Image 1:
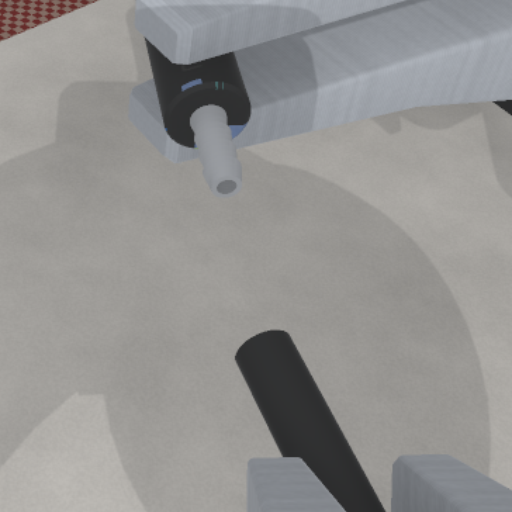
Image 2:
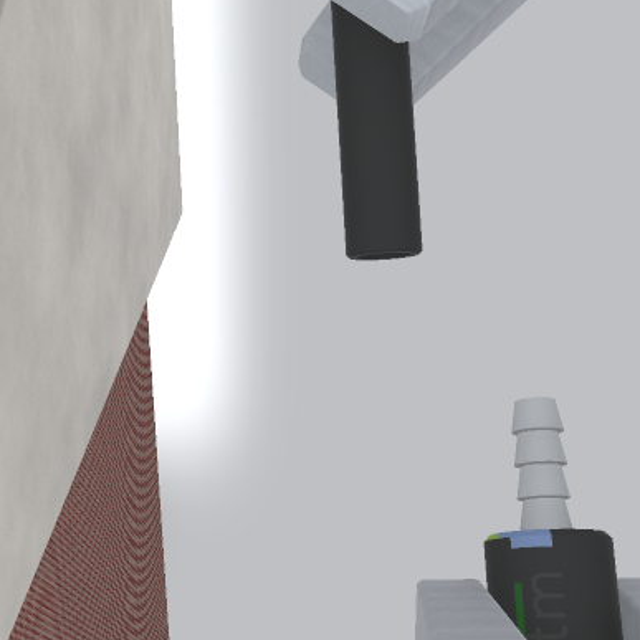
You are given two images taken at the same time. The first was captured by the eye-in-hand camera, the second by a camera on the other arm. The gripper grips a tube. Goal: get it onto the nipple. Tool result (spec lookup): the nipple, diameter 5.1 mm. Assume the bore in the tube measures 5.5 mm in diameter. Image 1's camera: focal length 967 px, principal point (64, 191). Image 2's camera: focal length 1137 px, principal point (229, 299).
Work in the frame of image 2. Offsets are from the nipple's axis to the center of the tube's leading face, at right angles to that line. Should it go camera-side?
No.
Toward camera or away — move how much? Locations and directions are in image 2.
7.1 mm away from the camera.
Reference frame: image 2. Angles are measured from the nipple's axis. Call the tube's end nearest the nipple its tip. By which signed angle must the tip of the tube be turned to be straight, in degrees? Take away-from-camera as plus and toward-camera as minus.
-13°
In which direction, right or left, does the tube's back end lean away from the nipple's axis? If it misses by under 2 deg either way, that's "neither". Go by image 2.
neither
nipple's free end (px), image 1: (226, 187)
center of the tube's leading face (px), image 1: (261, 346)
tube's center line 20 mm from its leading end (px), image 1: (334, 486)
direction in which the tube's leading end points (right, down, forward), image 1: [-0.29, -0.71, 0.64]
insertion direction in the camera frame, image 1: [-0.07, -0.71, 0.70]
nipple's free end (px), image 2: (534, 401)
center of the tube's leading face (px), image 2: (384, 256)
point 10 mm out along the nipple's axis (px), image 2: (526, 306)
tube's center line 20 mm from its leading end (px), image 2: (372, 63)
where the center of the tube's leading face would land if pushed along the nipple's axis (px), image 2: (391, 393)
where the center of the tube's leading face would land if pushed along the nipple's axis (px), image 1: (239, 262)
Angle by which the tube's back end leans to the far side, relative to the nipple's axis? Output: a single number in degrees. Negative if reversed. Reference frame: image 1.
7
